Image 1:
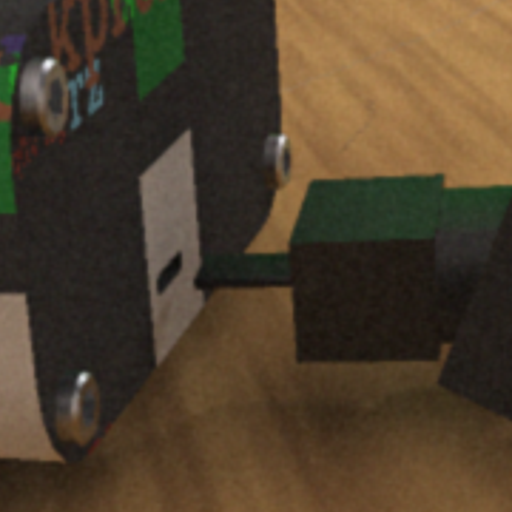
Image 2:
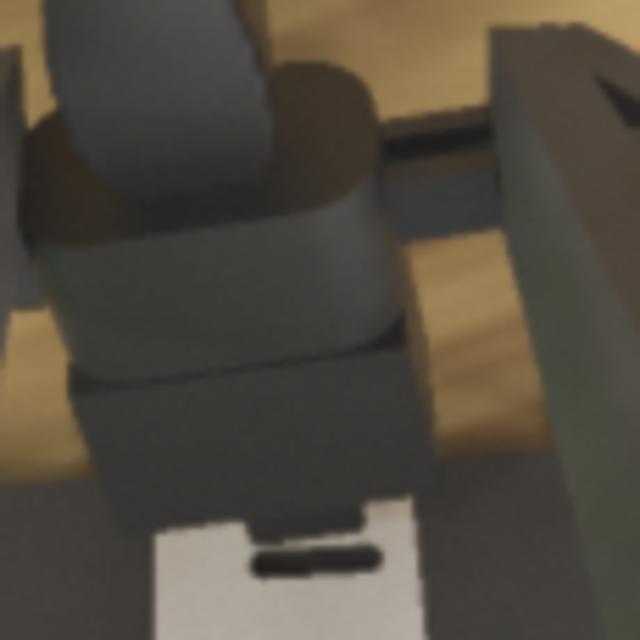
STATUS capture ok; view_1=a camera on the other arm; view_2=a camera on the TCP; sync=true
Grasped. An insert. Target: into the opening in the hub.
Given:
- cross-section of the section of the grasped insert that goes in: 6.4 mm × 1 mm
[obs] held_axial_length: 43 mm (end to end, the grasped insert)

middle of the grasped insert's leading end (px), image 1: x=199, y=272
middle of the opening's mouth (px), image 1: x=169, y=272
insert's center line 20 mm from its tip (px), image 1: x=443, y=264
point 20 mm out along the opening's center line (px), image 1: x=407, y=278
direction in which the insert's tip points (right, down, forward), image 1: [-0.95, 0.02, 0.31]
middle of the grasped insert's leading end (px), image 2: x=308, y=532
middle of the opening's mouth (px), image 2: x=315, y=561
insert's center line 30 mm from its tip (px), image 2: x=190, y=141
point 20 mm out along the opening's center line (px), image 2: x=294, y=311
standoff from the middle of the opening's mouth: 2.6 mm
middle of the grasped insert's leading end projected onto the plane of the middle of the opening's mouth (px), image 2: x=311, y=562
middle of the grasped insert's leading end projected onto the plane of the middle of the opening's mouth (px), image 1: x=170, y=271
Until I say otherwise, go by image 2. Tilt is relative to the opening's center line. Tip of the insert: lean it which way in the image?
Left
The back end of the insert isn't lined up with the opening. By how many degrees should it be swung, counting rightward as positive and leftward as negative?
+7°
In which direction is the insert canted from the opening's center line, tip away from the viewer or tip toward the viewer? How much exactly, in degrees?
away, 1°
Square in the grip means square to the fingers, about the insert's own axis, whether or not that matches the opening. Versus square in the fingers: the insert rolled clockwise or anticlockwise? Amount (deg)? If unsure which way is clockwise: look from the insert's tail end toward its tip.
0°
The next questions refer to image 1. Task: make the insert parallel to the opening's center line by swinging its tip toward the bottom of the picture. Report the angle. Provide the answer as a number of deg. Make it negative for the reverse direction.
-3
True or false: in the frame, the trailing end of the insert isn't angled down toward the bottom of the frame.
True
